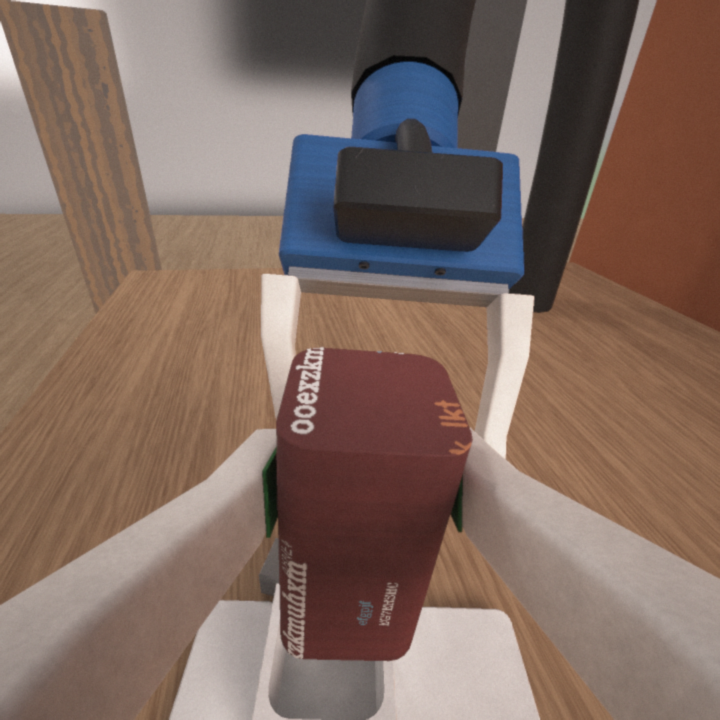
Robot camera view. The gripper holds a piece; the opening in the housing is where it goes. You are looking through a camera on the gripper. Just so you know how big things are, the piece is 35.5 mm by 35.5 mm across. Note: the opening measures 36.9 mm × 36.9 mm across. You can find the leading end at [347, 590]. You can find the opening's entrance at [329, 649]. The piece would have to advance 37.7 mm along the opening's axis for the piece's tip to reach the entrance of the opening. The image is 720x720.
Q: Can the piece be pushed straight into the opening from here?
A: Not yet. Swing the piece's rear end 2° left, pivoting on its leading end. Shift the piece 4.9 mm left. Then push it straight in.
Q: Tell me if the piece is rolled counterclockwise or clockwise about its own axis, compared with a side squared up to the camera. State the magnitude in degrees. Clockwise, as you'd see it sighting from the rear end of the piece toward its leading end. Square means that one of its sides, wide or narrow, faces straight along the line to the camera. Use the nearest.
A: counterclockwise, 7°
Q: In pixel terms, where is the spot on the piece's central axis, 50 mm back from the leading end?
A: [363, 464]
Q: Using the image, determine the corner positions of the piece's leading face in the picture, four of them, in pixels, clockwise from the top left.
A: [293, 534], [400, 538], [416, 662], [275, 659]
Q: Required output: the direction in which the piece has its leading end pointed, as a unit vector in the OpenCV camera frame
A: [-0.09, 0.87, 0.49]
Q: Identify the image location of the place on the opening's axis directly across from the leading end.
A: [330, 589]
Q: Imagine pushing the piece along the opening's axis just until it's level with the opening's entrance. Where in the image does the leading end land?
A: [343, 650]
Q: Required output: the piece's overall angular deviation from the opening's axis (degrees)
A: 3°
